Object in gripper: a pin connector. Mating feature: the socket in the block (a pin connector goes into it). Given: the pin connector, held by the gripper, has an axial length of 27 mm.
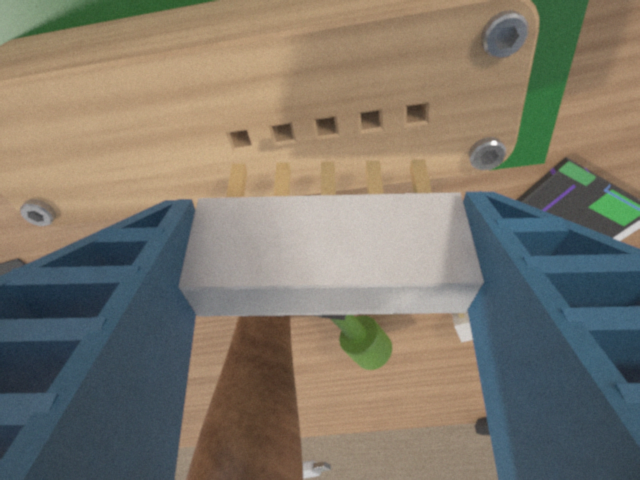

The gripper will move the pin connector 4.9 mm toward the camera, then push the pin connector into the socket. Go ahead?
No. Swing the pin connector's rear end 9° toward the camera, pivoting on its leading end. Roll it 8° counterclockwise, as seen from its rear end. Then make that move, and push it straight in.
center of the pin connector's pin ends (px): [327, 166]
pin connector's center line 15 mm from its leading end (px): [329, 233]
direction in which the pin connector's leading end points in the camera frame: [0.00, -0.82, 0.58]
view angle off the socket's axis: 31°
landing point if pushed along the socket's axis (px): [327, 151]
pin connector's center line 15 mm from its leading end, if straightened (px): [328, 224]
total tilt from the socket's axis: 9°
